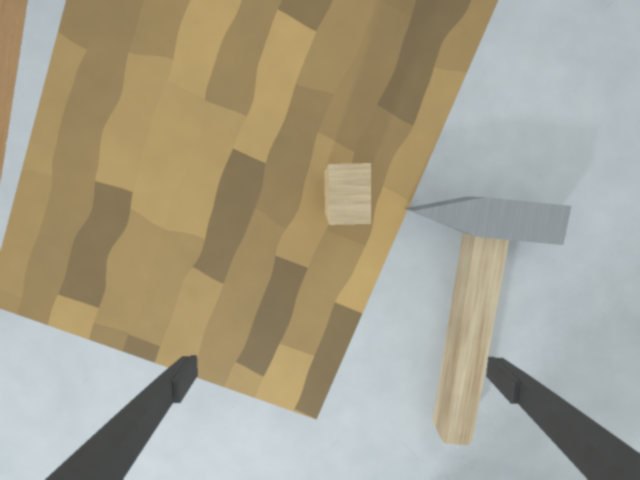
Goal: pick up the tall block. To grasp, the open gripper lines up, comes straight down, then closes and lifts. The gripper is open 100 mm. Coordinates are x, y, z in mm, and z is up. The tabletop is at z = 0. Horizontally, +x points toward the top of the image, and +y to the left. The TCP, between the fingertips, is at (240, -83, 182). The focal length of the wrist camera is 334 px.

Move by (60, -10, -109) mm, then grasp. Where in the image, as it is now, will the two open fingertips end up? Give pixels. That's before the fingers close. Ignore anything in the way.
(268, 189) and (423, 191)

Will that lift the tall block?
Yes.

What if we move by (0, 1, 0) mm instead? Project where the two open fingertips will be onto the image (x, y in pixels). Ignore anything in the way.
(196, 365) and (484, 366)

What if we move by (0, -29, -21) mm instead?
(287, 337) and (529, 338)
